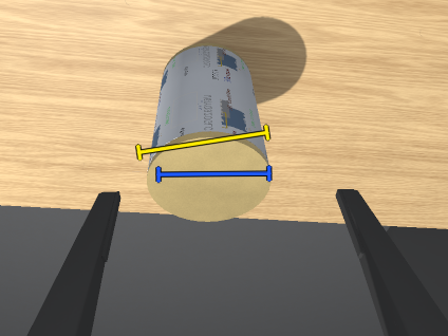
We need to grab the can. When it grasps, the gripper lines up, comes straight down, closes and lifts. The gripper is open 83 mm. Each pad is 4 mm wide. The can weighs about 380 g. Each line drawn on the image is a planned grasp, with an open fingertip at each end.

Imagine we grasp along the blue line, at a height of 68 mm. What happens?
It slips out as the fingers close.
